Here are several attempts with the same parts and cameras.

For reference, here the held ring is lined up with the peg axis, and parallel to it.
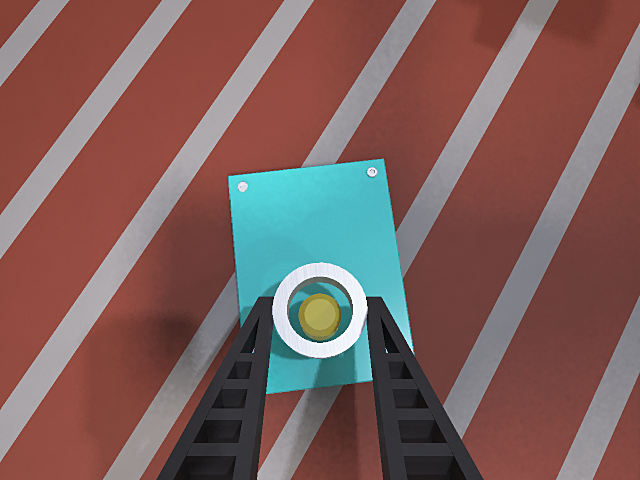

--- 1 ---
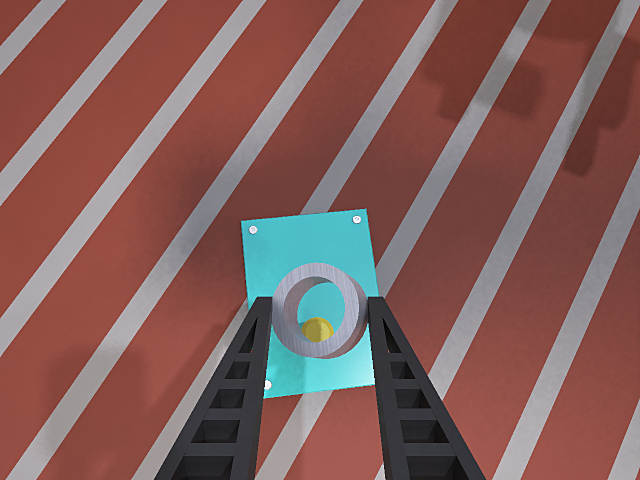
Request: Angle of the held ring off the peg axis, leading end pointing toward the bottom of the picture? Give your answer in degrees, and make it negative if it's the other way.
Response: -1
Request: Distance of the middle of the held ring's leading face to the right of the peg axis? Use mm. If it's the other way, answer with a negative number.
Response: 0.0
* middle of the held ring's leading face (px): (326, 313)
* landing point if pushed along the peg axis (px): (317, 333)

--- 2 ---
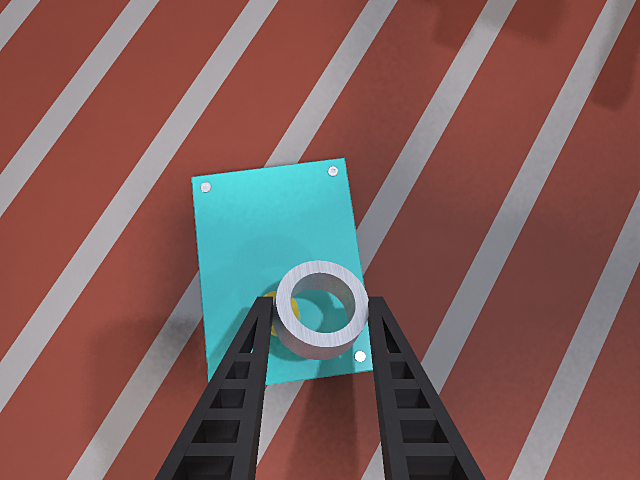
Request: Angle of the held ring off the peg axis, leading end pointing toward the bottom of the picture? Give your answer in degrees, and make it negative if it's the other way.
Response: +18
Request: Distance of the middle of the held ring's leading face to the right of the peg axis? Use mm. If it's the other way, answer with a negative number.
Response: +13.1
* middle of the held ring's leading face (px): (316, 317)
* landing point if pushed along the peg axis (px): (316, 319)

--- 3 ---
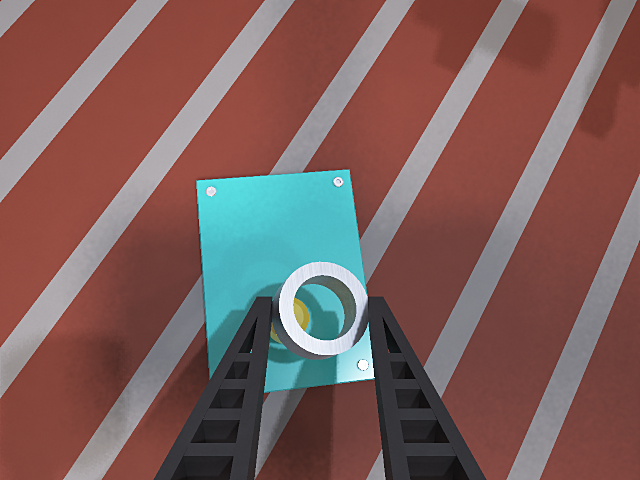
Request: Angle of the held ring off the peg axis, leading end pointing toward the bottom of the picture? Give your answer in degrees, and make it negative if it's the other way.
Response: +3
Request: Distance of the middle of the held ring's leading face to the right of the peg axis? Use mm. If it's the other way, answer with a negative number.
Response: +7.9
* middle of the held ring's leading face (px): (314, 314)
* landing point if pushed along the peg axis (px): (312, 317)

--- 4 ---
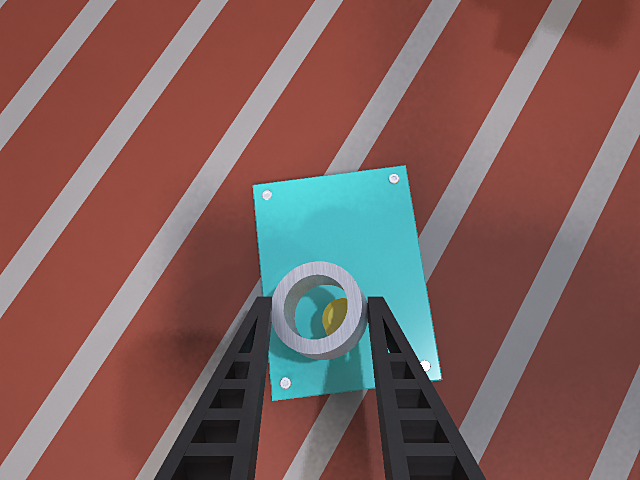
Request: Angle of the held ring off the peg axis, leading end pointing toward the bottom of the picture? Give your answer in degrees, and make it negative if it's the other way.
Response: +6
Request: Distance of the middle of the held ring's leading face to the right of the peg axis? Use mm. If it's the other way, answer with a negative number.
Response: -5.9
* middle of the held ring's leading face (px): (324, 315)
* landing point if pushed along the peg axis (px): (325, 317)

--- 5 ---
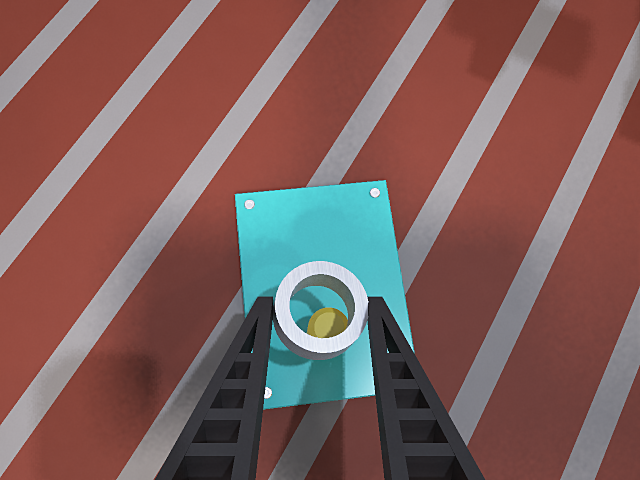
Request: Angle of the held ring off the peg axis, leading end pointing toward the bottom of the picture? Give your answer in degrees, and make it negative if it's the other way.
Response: +6
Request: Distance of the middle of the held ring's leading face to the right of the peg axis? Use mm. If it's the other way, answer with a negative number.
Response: -4.4
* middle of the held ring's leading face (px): (317, 315)
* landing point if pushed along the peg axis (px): (316, 319)

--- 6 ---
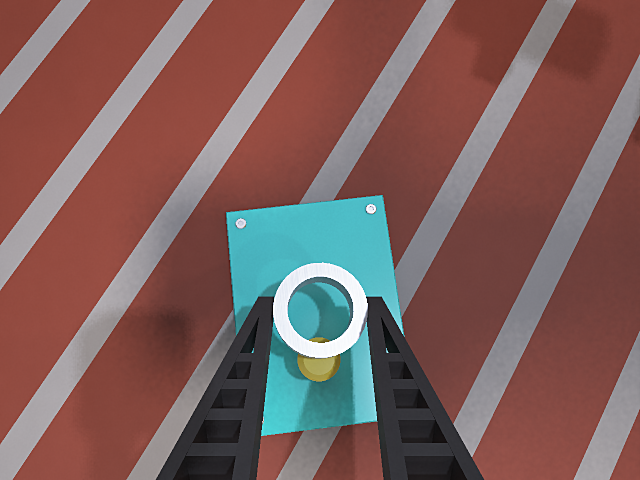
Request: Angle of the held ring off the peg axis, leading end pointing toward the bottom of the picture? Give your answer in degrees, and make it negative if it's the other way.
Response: 0
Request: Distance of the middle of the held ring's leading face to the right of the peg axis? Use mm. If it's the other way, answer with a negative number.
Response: -0.1
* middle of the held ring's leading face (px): (318, 313)
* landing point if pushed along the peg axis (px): (318, 315)

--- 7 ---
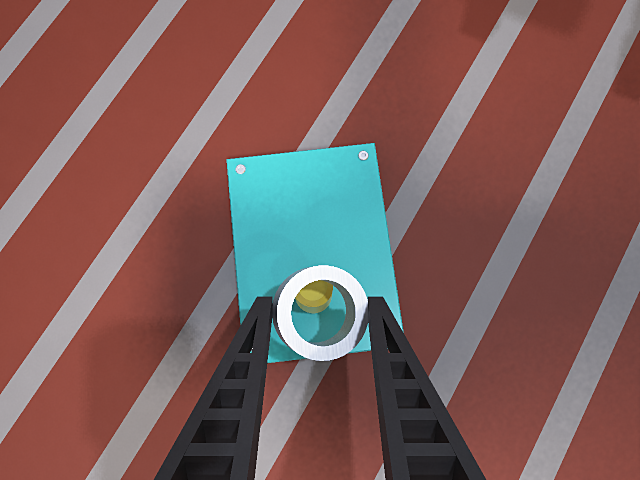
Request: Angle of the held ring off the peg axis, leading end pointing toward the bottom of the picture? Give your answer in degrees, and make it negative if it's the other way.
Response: -9
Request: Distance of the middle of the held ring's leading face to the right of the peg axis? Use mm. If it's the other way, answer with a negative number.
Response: +1.2
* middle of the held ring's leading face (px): (315, 311)
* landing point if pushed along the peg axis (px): (316, 315)
